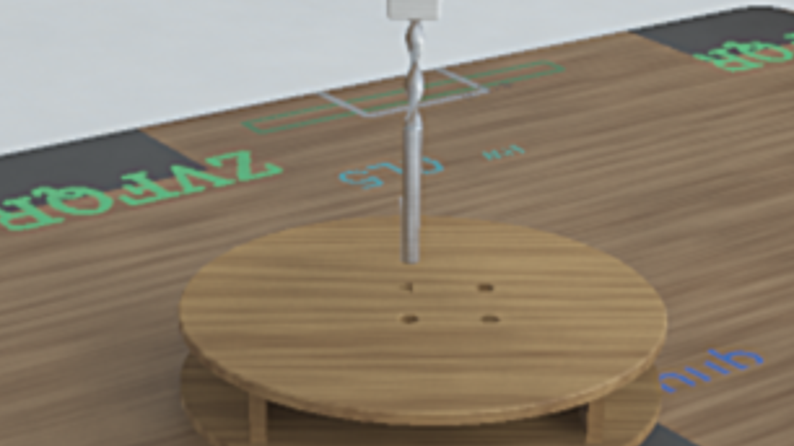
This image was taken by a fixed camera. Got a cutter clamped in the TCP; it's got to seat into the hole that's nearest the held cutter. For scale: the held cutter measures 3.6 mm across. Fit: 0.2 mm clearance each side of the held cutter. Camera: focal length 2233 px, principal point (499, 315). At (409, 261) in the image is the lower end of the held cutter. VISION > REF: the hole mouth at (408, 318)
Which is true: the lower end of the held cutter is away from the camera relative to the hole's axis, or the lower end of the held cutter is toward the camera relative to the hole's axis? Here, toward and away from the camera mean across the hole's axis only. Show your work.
Bottom at (409, 261), hole at (408, 318)
Gap along the axis ≈ 9.8 mm
Pushed straight in, it lands at (408, 308)
Its miss has a component of 10.8 px away from the camera
Scale that way ≈ 2.1 px/mm
Offset = 10.8 / 2.1 = 5.1 mm
So: Away
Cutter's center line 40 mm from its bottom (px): (413, 63)
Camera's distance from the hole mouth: 43.0 cm
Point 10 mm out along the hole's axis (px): (409, 271)
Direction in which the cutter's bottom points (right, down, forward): [-0.04, 0.91, 0.41]
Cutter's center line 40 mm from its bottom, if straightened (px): (413, 63)
